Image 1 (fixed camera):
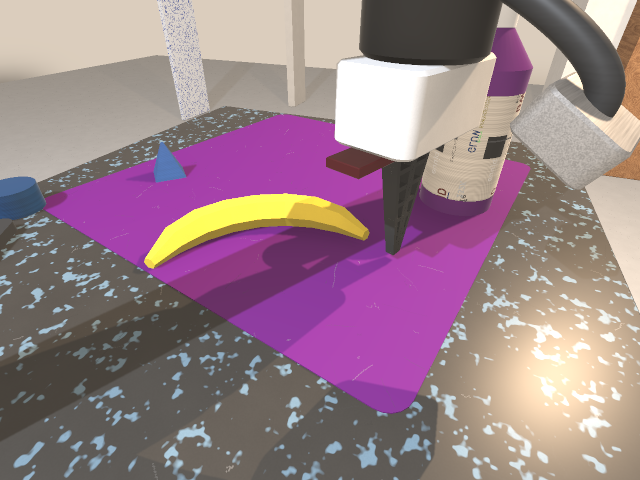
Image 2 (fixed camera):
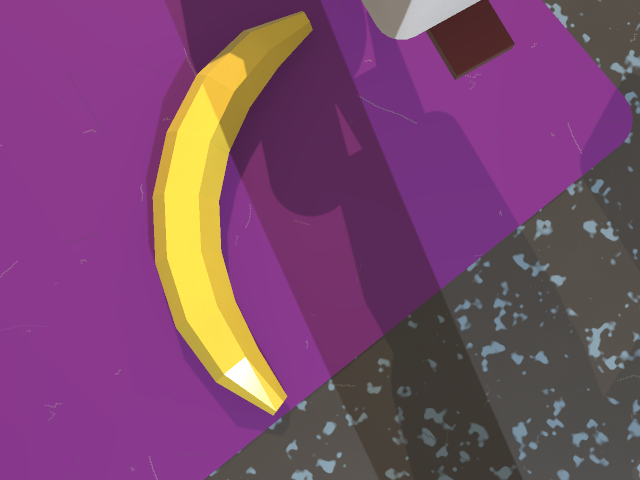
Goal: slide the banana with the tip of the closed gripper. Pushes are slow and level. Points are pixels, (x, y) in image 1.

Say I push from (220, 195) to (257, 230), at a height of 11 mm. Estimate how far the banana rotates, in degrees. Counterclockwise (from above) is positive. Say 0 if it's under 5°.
25
